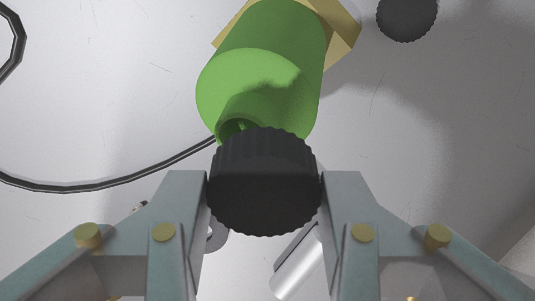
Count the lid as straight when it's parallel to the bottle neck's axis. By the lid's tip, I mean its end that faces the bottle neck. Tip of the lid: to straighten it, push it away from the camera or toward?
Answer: Toward
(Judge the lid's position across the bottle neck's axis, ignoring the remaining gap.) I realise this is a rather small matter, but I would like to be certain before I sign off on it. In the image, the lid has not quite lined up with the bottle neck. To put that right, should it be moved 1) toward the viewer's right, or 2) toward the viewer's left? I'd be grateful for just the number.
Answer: 2
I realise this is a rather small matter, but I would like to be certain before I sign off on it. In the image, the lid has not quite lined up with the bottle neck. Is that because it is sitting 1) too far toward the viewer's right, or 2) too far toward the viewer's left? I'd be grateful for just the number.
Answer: 1
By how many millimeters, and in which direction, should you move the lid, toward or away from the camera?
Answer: 18 mm away from the camera
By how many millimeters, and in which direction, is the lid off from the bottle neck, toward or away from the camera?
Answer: 18 mm toward the camera
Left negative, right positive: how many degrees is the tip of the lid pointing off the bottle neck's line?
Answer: -10°
